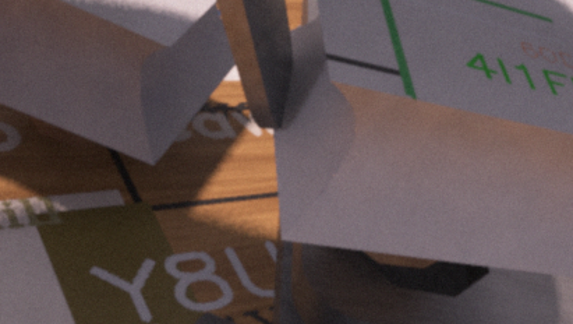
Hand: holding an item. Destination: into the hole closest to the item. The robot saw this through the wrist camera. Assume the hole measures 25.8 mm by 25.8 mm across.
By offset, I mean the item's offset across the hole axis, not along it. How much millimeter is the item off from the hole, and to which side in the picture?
5.2 mm to the left

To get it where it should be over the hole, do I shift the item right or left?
right

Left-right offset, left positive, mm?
5.2 mm

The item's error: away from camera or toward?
Toward the camera.
